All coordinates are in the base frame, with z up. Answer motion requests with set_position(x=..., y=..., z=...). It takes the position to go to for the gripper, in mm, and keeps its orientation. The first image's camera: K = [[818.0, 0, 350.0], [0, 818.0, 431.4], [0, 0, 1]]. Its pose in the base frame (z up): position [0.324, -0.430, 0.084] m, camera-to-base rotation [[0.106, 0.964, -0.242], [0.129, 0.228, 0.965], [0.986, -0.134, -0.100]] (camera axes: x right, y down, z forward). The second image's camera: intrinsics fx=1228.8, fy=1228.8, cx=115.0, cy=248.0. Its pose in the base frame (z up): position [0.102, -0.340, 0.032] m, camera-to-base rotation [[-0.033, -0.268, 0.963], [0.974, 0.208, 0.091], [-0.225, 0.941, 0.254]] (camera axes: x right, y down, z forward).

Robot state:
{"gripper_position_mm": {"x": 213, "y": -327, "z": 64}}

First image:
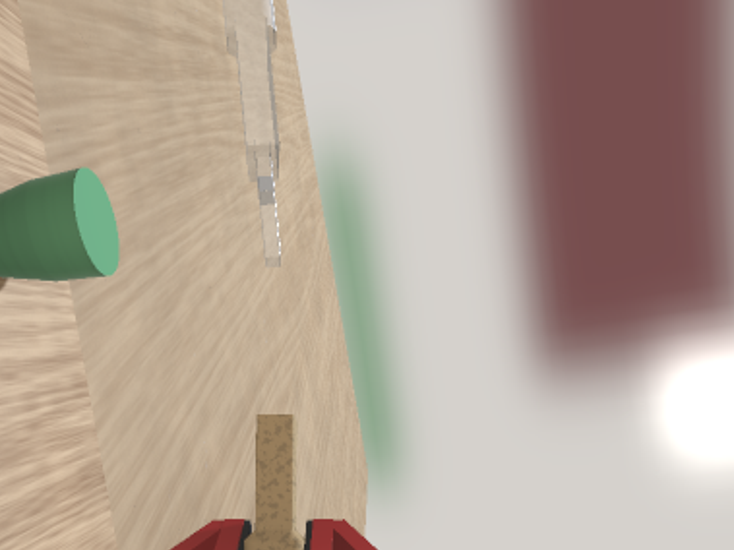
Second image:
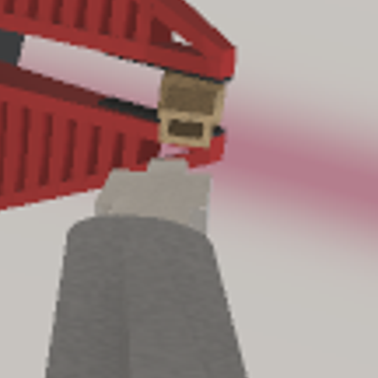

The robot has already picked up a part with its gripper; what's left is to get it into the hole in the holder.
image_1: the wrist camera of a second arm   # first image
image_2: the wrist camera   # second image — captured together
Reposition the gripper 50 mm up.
set_position(x=213, y=-327, z=114)

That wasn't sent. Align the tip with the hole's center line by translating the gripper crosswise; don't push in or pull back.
set_position(x=213, y=-326, z=65)
